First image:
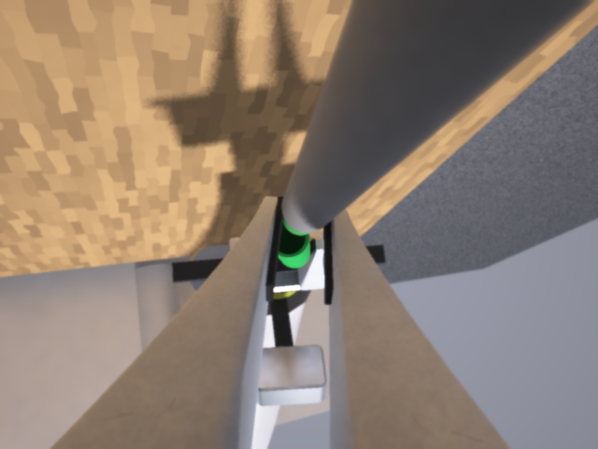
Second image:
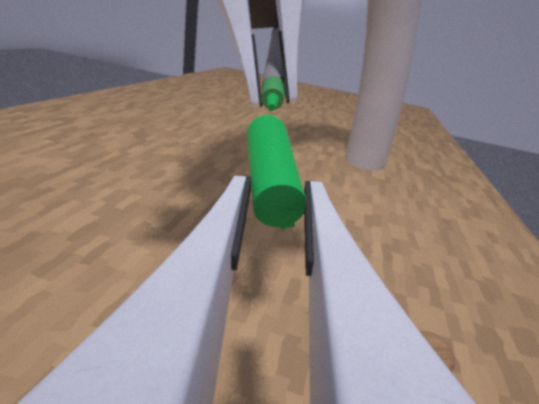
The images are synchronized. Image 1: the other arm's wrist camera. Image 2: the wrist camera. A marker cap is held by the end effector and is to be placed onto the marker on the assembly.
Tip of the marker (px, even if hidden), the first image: (297, 221)
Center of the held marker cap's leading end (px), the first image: (288, 237)
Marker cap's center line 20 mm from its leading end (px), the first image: (291, 245)
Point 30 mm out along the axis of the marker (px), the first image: (288, 234)
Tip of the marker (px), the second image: (271, 107)
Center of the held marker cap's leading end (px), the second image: (266, 133)
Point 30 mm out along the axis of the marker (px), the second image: (266, 143)
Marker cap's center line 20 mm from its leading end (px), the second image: (271, 160)
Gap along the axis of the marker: 25.2 mm
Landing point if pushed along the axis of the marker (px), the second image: (270, 104)
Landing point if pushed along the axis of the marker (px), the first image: (296, 227)
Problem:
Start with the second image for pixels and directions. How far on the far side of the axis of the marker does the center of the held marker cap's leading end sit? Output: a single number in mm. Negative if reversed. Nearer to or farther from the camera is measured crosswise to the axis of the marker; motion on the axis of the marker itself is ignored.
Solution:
-1.6
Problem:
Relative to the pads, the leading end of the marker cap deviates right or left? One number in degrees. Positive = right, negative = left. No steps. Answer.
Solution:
-8.5
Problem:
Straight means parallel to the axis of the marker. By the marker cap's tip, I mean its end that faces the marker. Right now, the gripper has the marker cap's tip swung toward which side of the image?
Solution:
Left
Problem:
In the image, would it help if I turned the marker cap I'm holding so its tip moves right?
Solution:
Yes
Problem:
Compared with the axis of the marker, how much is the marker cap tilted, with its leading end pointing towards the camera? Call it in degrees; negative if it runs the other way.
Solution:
-3.4
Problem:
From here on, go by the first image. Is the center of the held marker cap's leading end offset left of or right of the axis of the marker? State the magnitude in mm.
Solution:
0.3 mm left
